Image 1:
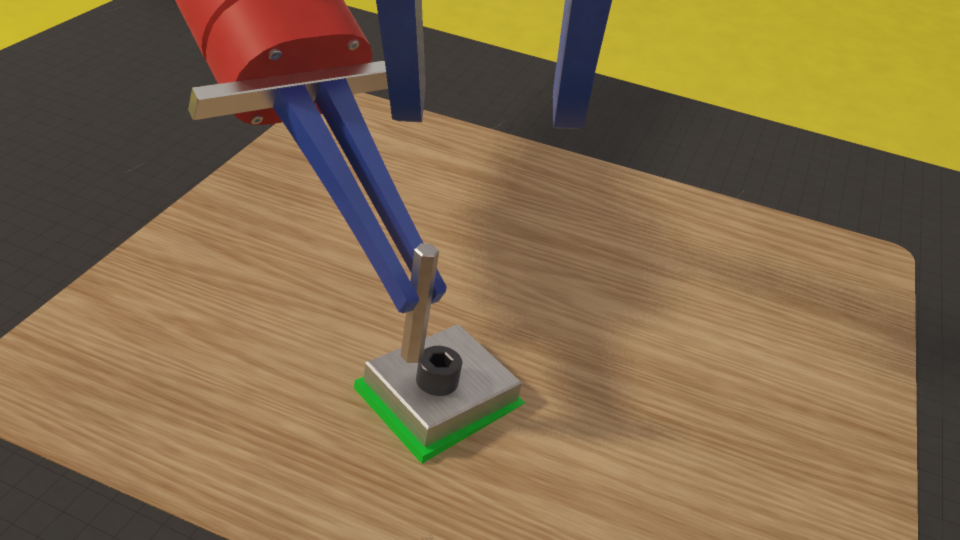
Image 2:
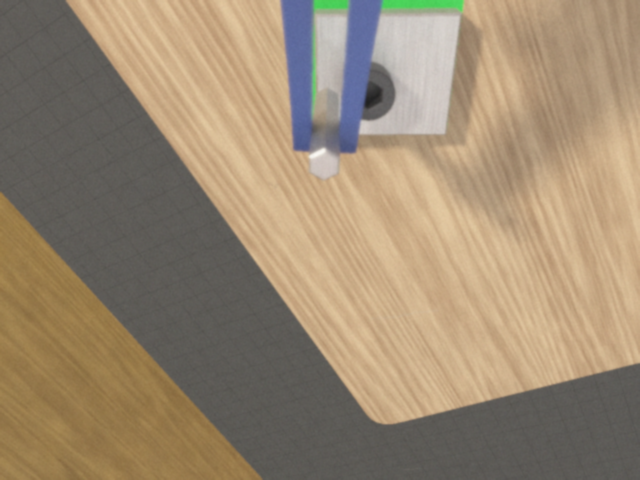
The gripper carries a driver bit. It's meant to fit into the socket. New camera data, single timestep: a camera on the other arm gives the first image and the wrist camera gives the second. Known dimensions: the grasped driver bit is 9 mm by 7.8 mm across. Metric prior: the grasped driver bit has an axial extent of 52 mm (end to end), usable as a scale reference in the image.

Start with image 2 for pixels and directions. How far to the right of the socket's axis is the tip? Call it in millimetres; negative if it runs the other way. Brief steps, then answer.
Tip at (326, 99), socket at (369, 96)
Gap along the axis ≈ 7.5 mm
Pushed straight in, it lands at (327, 93)
Its miss has a component of 42.4 px to the left
Scale that way ≈ 2.86 px/mm
Offset = 42.4 / 2.86 = 14.8 mm
Final answer: -14.8
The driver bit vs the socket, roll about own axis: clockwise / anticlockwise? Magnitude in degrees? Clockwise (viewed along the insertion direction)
Clockwise, 3°
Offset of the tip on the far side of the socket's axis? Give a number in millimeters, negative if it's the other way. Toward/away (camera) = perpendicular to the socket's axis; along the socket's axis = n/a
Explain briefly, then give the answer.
Image 2: tip at (326, 99), socket at (369, 96)
Image 1: tip at (411, 357), socket at (440, 359)
Let g be the gap along the axis, d the offset away from image 2's camera, and s the offset to the right in image 2
s ≈ -14.8 mm
In image 2 it looks -2.0 mm out along the axis: 0.31 g + 0.94 d + 0.12 s = -2.0
In image 1 it looks -0.9 mm out along the axis: 0.74 g - 0.43 d + 0.51 s = -0.9
Solving: g = 7.4 mm, d = -2.7 mm
Final answer: -2.7
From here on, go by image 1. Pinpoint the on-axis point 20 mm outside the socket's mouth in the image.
(447, 322)
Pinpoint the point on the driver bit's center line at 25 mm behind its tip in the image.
(418, 308)
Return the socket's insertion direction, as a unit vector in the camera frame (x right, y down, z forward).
[-0.15, 0.80, 0.58]
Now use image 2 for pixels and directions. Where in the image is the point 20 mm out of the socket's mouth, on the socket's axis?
(373, 115)
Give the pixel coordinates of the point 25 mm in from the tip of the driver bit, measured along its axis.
(325, 126)
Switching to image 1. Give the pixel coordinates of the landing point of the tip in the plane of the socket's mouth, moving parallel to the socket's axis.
(409, 370)
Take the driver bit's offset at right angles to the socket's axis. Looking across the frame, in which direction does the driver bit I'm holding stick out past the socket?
To the left.
